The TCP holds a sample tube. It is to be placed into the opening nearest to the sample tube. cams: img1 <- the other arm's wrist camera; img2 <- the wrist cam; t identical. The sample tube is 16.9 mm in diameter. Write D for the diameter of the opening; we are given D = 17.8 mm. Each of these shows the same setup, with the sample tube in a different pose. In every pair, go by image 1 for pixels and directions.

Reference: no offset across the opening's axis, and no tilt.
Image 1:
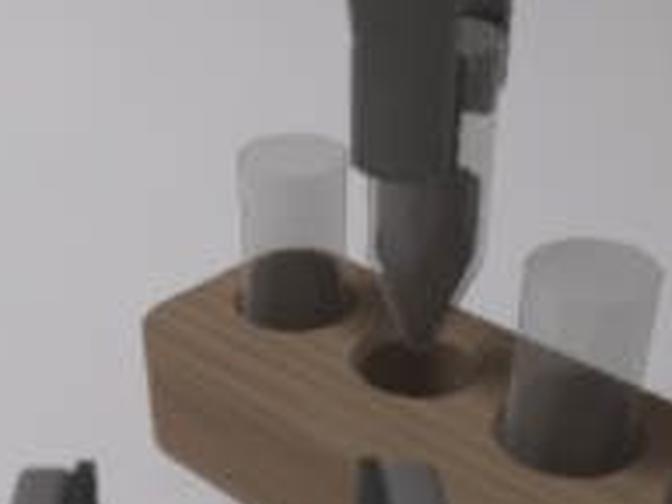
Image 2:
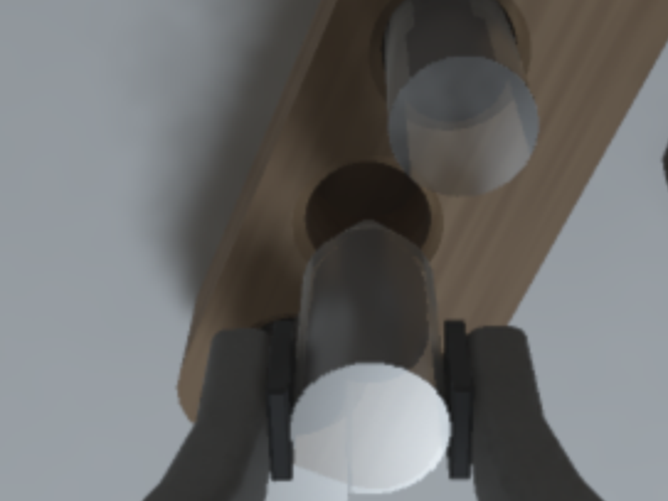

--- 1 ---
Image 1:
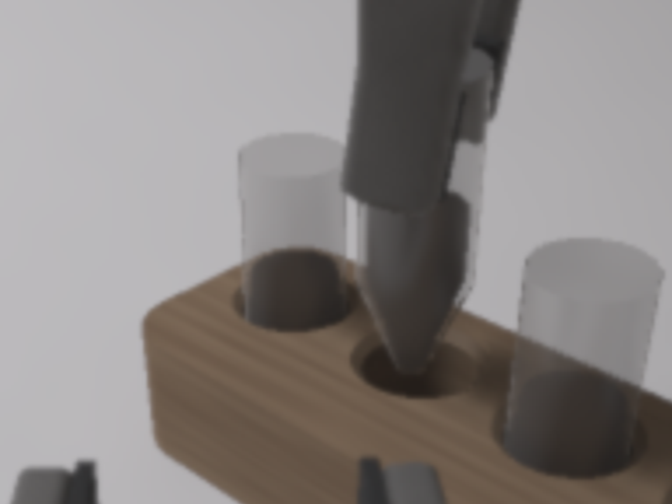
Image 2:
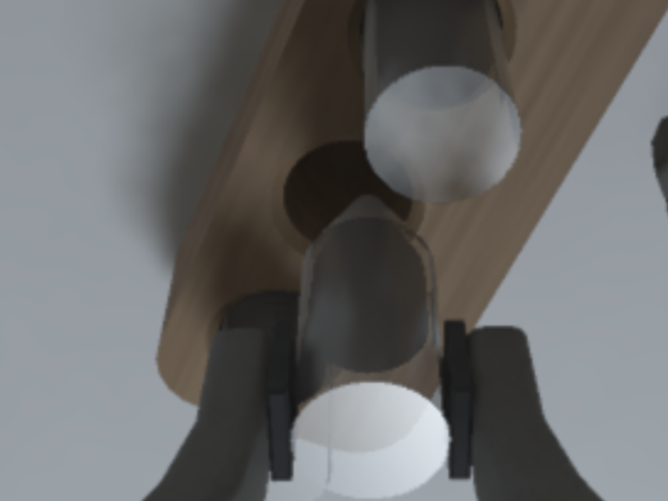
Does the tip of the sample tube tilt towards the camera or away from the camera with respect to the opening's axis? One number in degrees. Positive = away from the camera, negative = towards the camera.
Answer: 0
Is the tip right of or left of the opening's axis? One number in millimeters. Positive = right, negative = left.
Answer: -1.3
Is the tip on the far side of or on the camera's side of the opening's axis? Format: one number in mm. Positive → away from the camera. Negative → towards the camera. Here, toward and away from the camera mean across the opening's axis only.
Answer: -2.5
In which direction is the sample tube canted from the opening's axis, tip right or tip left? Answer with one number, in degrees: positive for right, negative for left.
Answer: 0
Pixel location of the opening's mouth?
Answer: (419, 359)
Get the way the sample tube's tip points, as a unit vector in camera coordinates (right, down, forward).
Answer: [0.05, 0.80, 0.60]

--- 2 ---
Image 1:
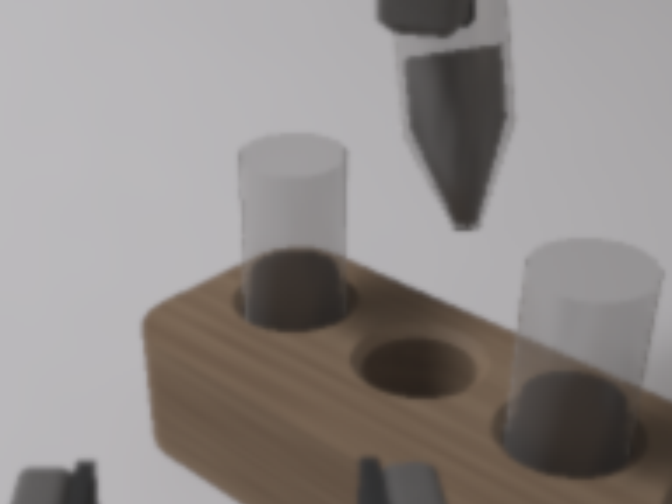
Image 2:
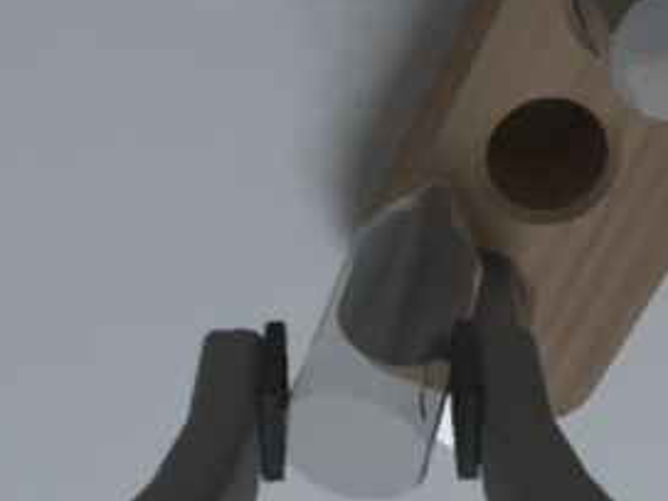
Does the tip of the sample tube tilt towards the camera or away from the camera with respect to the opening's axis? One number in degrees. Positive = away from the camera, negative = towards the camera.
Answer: -17
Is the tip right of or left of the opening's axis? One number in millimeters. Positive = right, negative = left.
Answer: 5.8
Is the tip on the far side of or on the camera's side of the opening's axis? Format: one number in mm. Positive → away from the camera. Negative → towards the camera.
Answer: 15.6
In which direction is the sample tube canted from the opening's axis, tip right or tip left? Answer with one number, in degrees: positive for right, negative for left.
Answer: 8
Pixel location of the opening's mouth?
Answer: (419, 359)
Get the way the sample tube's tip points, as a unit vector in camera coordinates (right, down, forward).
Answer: [0.14, 0.94, 0.31]
